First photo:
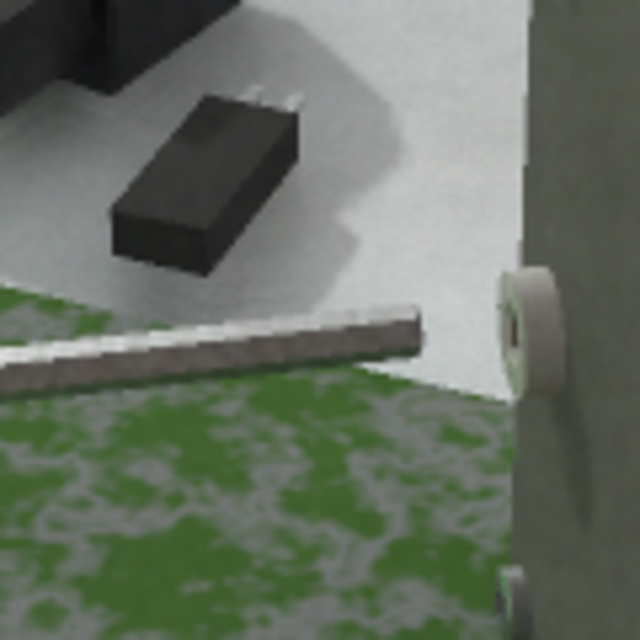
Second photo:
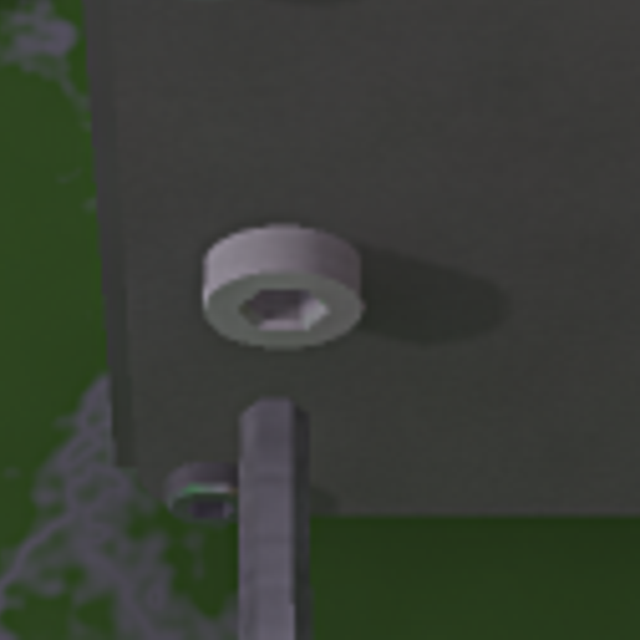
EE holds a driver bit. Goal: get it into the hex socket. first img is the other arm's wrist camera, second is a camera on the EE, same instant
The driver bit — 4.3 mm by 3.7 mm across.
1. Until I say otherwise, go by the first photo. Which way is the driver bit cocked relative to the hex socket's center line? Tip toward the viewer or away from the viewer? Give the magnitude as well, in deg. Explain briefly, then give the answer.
If it were straight, the driver bit would be seen about 80° from end-on
It's seen about 80° from end-on
Its rear end leans 80 - 80 = 0°
Answer: 0°
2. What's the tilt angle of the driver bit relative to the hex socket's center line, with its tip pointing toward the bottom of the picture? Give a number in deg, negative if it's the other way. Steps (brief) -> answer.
Tip at (419, 330)
30 mm back along its center line: (38, 372)
If it were straight, that would be at (38, 372)
The difference has a component of 0.0 px toward the bottom of the picture
At about 12.93 px/mm, that's 0.0 / 12.93 = 0.0 mm
Its rear end leans asin(0.0 / 30) = 0° that way
Answer: 0
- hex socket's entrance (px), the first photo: (511, 335)
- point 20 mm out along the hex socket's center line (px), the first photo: (260, 362)
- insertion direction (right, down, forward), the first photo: [0.99, -0.11, 0.09]
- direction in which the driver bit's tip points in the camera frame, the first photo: [0.99, -0.11, 0.09]
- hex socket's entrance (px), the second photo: (283, 310)
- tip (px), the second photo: (274, 411)
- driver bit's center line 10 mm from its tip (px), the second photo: (274, 572)
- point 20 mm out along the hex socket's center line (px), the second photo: (283, 625)
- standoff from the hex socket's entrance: 7.3 mm
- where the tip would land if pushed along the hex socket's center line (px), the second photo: (274, 302)
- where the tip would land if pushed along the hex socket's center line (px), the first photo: (510, 320)
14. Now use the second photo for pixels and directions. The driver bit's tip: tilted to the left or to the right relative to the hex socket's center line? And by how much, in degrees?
0°
